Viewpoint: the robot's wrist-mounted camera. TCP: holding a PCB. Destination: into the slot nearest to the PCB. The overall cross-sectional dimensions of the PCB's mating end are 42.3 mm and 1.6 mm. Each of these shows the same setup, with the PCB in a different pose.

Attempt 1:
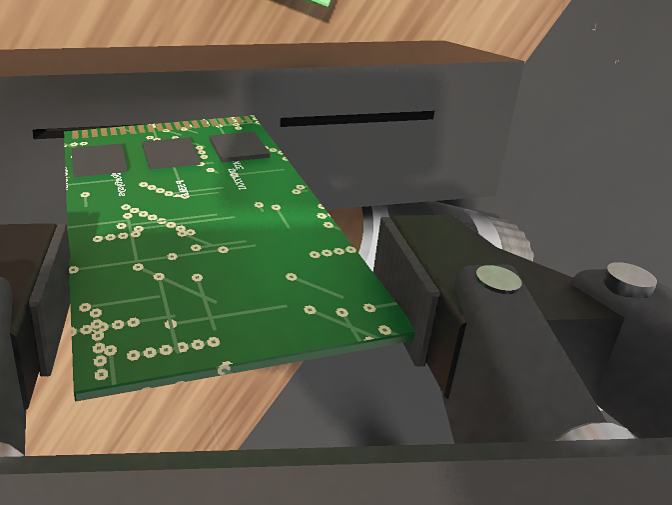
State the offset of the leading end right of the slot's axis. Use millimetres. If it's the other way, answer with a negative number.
+8
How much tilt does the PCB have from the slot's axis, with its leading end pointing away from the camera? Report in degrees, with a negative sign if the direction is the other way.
-8
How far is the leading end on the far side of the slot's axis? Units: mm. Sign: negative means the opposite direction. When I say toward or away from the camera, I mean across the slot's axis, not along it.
-2

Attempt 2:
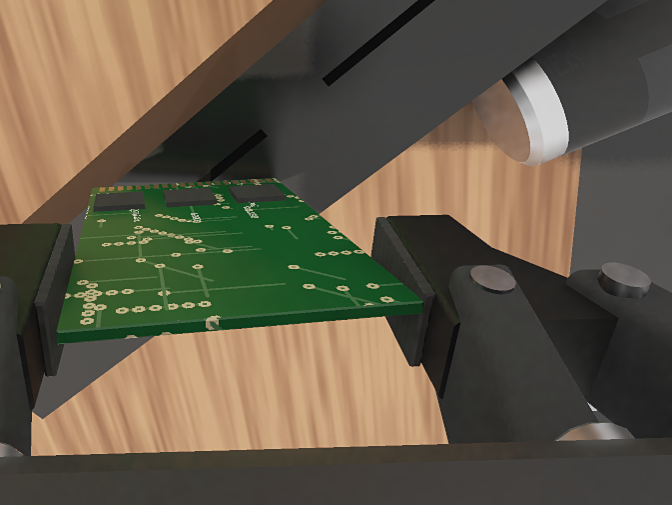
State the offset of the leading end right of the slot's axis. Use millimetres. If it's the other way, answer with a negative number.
-2
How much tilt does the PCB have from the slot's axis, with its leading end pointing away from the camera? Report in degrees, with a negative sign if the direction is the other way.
+14
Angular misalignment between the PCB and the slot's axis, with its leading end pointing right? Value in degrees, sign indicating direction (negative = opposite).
-6
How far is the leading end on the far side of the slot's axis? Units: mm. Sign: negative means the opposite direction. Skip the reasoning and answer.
-2

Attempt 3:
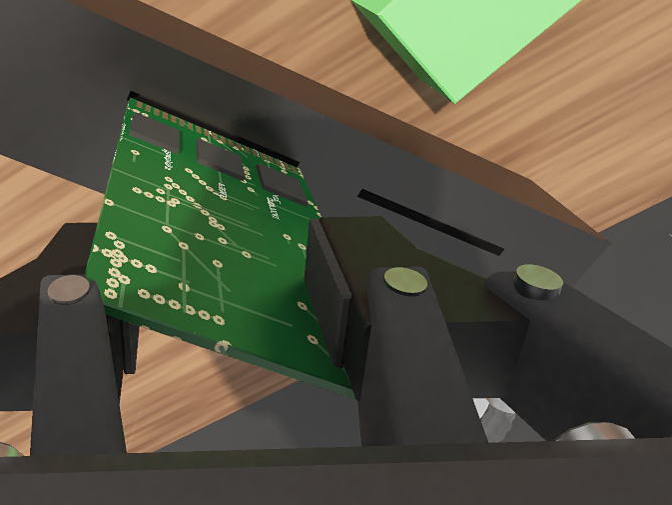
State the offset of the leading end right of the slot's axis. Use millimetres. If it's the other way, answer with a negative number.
0
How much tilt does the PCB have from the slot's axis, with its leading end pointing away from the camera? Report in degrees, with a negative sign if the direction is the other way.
0
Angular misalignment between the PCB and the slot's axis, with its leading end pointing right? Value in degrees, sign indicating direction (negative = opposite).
0
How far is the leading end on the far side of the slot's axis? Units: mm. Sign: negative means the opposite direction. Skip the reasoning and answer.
0

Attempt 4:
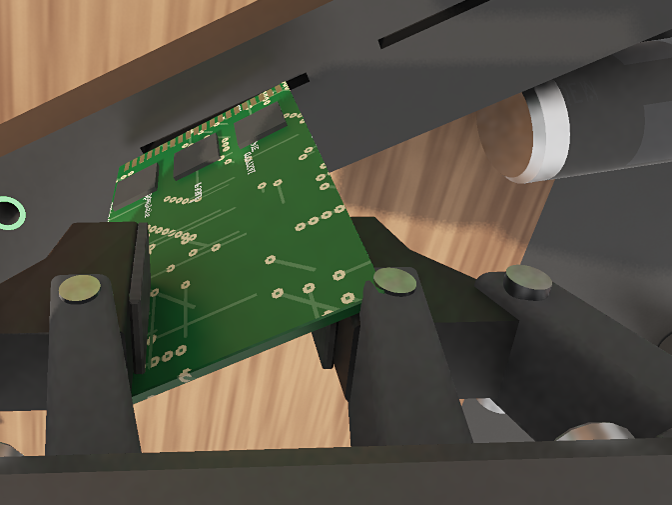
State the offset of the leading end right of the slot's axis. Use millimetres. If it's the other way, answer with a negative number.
-5
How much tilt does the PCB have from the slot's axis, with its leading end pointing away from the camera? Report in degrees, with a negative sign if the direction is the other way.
-3
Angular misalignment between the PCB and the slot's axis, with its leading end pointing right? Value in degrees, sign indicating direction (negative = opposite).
+1

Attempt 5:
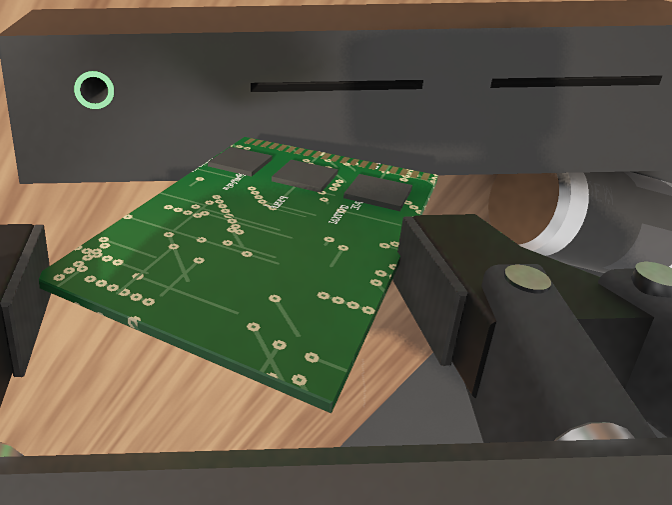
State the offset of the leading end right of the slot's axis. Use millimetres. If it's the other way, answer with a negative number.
-6
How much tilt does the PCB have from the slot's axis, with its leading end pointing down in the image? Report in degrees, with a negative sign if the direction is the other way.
+2
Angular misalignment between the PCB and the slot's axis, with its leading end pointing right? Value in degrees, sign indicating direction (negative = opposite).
+32
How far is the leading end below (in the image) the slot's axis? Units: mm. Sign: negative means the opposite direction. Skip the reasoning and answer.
+9

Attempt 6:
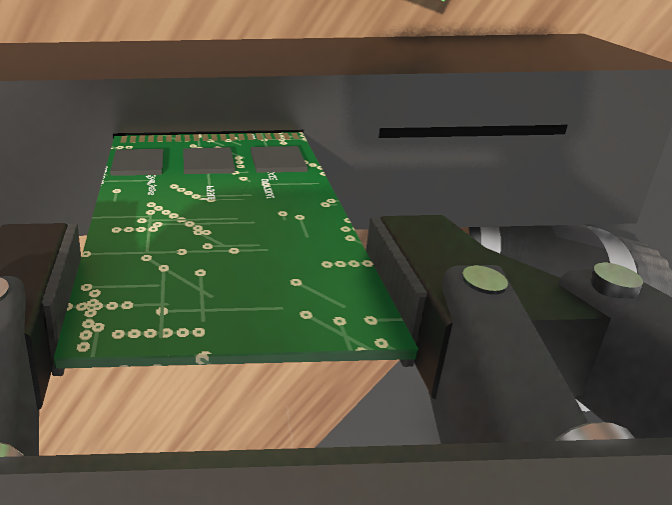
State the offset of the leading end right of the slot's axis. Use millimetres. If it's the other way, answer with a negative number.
0
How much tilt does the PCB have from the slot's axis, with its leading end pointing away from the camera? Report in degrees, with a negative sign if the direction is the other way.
0
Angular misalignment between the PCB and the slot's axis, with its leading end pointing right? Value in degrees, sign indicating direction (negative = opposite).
0
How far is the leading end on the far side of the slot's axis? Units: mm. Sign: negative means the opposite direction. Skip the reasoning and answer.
0

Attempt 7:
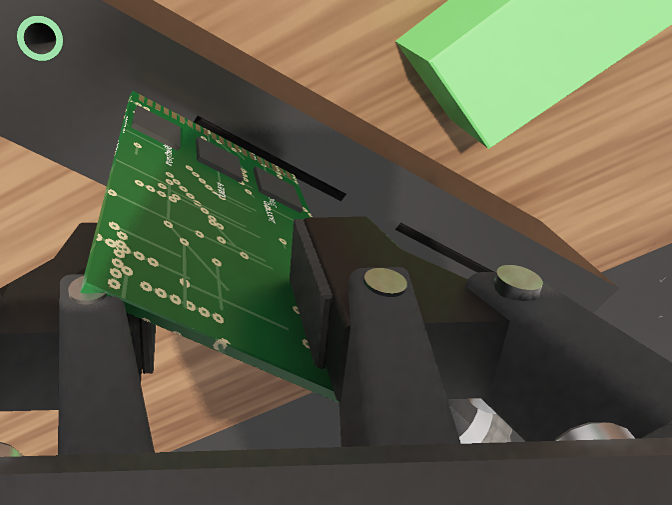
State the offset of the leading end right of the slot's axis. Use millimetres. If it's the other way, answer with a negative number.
-11
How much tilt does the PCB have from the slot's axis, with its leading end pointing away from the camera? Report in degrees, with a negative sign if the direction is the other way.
0
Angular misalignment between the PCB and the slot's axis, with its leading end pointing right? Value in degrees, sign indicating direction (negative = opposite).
+1
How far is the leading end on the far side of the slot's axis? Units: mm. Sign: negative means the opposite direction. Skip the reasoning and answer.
-12
